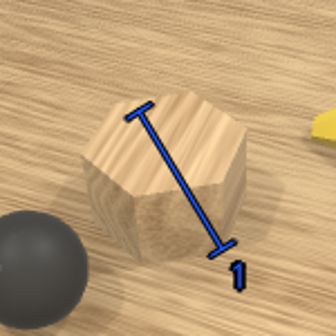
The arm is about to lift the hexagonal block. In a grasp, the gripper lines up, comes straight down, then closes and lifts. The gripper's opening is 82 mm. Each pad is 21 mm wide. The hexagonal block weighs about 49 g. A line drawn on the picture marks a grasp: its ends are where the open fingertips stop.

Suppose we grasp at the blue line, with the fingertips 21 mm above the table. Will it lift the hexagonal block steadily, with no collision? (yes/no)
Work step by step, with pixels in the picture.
Open fingertips: (139, 111) and (222, 249)
Way in: clear.
The fingers overlap it by 13 mm from their tips.
Width at the pads: 56 mm
Once gripped, the pads press on it about 5° from head-on.
Weight: about 49 g
Center of mass: (167, 176), 2 mm horizontally from the middle of where it's gripped
The pads can hold that.
Answer: yes
